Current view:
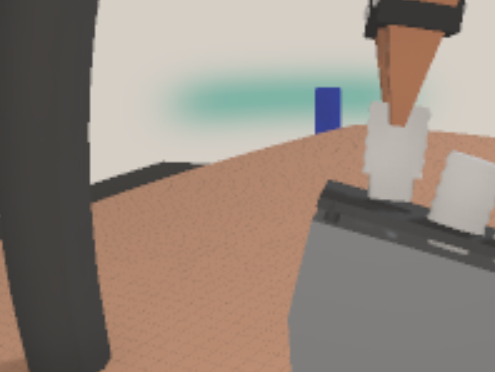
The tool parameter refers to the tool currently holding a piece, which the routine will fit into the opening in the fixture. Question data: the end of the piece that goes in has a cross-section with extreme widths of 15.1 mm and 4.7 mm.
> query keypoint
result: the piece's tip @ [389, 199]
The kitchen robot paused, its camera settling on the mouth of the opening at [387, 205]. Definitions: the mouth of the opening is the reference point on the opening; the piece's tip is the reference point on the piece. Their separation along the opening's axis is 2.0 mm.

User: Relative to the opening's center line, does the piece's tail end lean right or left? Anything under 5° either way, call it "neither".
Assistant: left
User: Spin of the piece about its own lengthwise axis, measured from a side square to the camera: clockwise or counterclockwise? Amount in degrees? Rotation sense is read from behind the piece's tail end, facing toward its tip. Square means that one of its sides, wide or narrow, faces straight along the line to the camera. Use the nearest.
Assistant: counterclockwise, 7°
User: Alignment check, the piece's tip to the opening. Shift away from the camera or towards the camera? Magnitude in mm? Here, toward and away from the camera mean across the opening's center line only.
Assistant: Can't tell exactly from this view: probably between 14.0 mm towards and 1.0 mm away. I'd look again from closer, or from another side.
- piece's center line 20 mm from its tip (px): [396, 140]
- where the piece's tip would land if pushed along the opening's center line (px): [387, 204]
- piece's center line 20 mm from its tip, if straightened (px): [406, 143]
